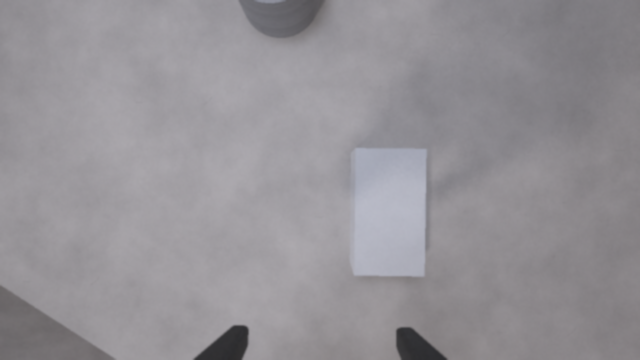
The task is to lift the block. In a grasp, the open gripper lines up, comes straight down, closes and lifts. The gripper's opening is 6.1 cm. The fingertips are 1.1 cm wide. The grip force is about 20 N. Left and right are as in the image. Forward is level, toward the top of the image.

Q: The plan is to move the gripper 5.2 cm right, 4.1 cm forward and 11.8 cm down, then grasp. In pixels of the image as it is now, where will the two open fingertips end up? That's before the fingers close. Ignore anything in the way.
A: [348, 207] and [423, 208]

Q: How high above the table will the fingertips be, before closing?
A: 2.2 cm

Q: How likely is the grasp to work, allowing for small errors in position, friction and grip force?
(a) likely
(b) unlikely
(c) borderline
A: a
